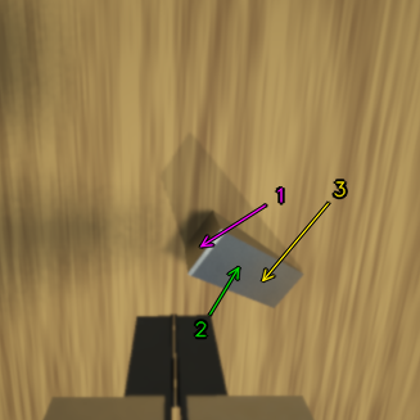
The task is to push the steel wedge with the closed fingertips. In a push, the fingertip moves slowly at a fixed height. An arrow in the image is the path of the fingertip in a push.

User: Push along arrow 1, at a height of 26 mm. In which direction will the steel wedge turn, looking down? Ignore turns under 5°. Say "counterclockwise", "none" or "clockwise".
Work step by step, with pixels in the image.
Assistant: The push goes from (265, 205) to (201, 246).
In the image, it goes mostly left.
The center of mass is at (234, 259). Projected to the push's height, it's at (237, 266).
The push's line passes above the center of mass.
Pushing left, above the center of mass, turns it counterclockwise.
Answer: counterclockwise
